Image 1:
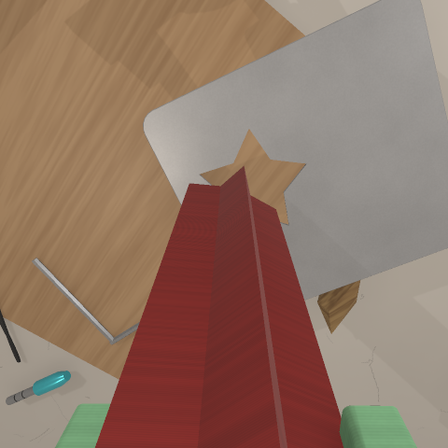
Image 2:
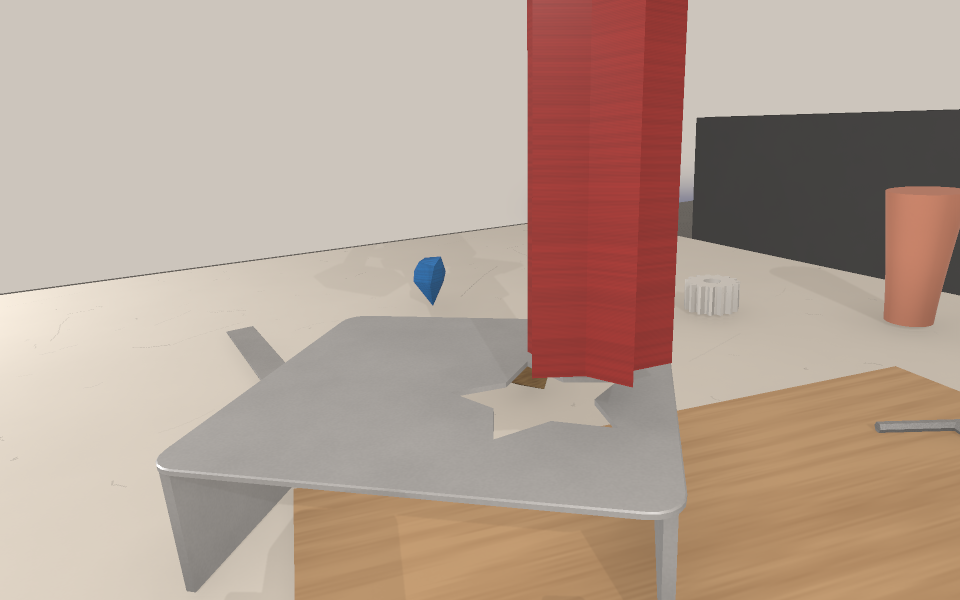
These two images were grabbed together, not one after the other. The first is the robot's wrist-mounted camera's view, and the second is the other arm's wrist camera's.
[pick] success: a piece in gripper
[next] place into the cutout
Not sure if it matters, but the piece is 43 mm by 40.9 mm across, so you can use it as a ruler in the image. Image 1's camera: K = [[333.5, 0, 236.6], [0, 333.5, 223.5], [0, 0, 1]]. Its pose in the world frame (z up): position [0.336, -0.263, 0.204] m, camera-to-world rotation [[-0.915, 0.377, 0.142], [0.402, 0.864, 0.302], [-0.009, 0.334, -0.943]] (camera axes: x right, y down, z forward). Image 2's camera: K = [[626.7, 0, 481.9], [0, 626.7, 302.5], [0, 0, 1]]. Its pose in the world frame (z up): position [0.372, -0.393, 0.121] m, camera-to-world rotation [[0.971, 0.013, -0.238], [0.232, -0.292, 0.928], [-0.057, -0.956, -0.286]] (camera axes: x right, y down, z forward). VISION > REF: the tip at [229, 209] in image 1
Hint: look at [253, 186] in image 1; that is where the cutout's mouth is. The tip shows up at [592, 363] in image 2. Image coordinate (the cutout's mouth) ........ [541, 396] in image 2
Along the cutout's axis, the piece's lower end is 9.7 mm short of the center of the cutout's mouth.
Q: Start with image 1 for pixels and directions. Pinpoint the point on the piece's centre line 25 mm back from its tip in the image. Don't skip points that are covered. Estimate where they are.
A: [228, 233]
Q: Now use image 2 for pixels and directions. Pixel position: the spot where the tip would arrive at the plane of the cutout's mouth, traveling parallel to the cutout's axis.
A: [593, 394]
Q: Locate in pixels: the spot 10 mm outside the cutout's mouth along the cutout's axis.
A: [540, 365]
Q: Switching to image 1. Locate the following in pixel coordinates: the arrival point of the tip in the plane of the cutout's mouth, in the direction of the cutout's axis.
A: [229, 203]
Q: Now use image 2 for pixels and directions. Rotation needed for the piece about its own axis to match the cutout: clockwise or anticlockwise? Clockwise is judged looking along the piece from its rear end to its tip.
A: anticlockwise
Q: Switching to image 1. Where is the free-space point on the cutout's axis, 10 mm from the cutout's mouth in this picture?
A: [254, 191]
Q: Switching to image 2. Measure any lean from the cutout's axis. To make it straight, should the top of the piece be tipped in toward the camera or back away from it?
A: It should be tipped 6 degrees in toward the camera.
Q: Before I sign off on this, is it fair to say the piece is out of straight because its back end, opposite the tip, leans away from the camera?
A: Yes
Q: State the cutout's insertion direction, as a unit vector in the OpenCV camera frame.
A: [0.06, 0.96, 0.29]
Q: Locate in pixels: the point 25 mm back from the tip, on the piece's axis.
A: [594, 278]
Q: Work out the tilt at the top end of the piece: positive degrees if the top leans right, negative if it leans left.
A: +2°
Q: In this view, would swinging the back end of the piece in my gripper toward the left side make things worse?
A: No
